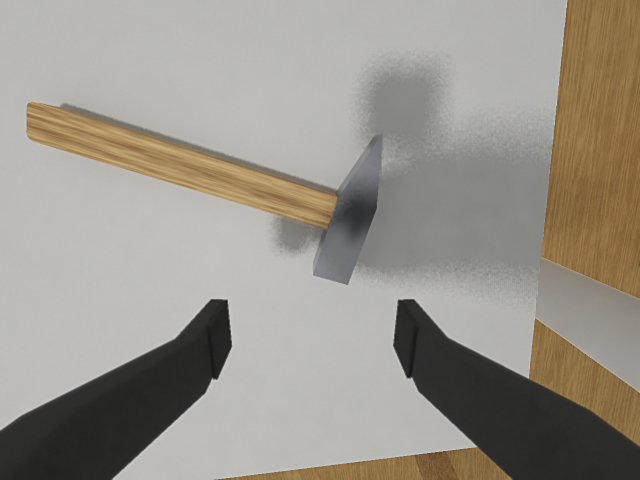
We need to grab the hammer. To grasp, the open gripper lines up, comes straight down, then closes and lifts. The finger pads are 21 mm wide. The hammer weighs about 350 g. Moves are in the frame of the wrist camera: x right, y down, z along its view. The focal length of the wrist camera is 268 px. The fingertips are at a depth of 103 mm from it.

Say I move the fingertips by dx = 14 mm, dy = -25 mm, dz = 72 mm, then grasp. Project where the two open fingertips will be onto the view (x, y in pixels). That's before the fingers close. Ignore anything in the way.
(289, 249) and (385, 250)

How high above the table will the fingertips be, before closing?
15 mm

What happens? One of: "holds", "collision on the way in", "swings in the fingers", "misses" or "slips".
holds

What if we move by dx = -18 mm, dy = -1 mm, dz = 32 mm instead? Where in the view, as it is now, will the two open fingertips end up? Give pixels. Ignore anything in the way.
(216, 301) and (342, 301)

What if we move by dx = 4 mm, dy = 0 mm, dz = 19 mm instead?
(253, 309) and (392, 309)

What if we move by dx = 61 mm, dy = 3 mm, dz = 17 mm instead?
(381, 319) and (521, 318)

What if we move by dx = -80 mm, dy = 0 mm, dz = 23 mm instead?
(76, 307) and (212, 307)
